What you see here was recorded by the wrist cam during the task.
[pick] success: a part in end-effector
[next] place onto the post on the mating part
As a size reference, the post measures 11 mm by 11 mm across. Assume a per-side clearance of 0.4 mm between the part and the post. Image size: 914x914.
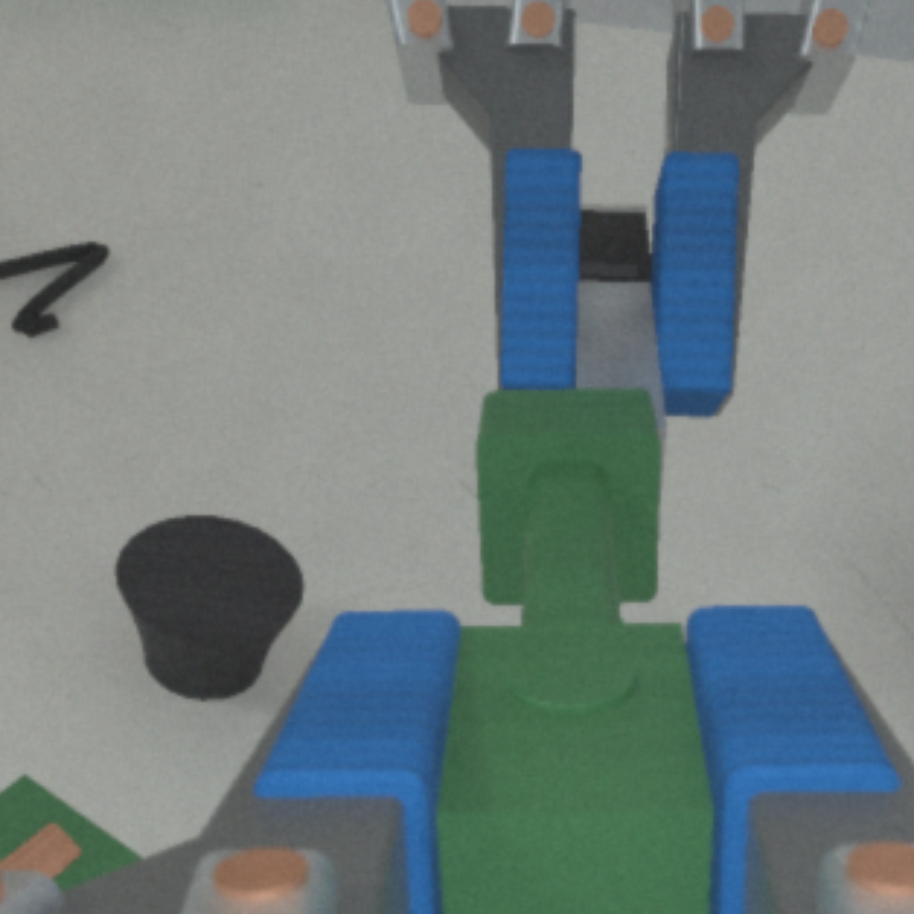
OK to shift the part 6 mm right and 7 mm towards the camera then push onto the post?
Not yet. That move goes the wrong way. Swing the part's rear end 9° away from the camera, pivoting on its leading end. Twist it 3° clockwise, as seen from its rear end. Shift the part 6 mm right and 7 mm away from the camera. Then push it straight on.
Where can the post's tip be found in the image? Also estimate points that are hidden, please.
(619, 467)
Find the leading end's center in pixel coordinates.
(568, 470)
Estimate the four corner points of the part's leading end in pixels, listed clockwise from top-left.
(482, 390), (652, 386), (649, 546), (488, 549)
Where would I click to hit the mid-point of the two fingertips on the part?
(574, 721)
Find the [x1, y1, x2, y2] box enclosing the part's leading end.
[482, 386, 652, 549]
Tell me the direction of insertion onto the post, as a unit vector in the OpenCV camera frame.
[0.01, -0.66, 0.76]
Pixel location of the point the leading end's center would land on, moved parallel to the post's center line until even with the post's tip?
(567, 418)
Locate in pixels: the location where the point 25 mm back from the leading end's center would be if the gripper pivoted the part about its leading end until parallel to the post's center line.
(568, 588)
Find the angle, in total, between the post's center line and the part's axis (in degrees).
9
